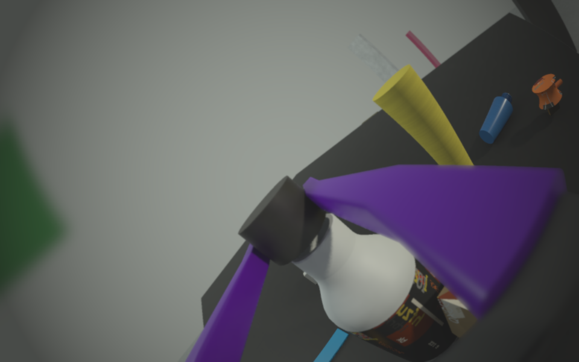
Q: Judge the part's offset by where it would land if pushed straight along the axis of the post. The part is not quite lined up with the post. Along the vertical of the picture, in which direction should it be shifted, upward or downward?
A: Upward
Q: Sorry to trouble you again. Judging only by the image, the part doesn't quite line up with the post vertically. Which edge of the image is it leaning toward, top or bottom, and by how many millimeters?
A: Bottom, 2.9 mm
